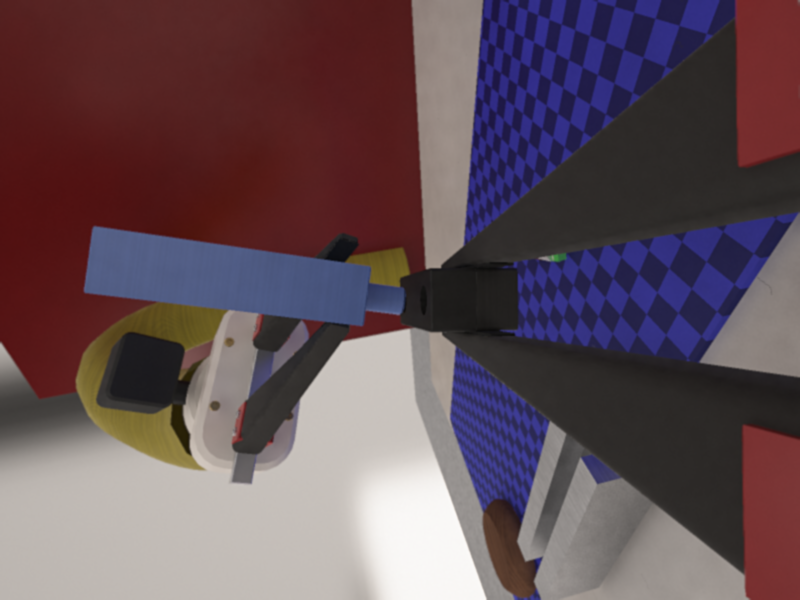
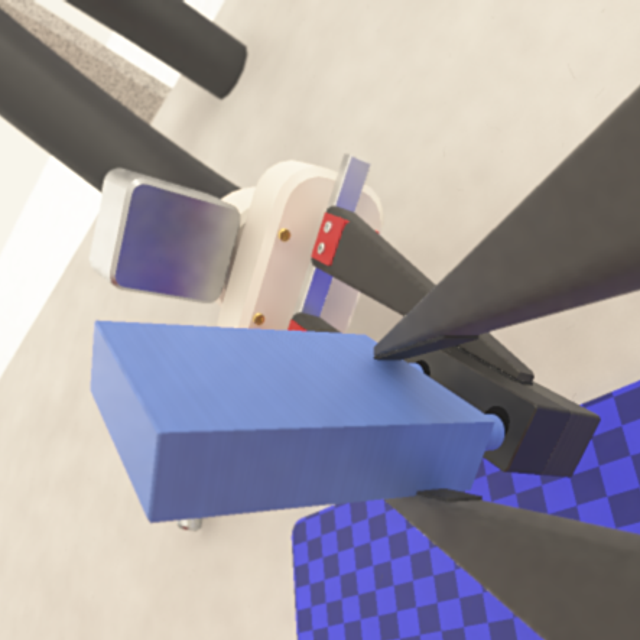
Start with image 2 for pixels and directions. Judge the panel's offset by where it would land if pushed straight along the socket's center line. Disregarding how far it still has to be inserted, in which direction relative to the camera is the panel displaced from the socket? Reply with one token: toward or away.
toward
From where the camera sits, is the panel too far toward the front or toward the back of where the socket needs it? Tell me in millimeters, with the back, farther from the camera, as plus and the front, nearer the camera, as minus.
-4.4 mm
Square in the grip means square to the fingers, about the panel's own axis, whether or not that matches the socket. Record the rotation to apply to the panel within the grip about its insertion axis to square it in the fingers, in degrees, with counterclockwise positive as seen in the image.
+27.4°
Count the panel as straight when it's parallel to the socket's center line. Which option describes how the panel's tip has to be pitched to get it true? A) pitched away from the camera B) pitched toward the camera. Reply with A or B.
A
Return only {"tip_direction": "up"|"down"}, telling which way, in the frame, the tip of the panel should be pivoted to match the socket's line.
{"tip_direction": "down"}
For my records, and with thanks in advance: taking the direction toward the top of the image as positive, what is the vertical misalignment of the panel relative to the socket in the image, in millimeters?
-1.4 mm
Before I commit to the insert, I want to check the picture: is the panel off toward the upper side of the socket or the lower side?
It's off toward the lower side in the picture.
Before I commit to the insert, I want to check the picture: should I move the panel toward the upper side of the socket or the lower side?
Move it toward the upper side in the picture.
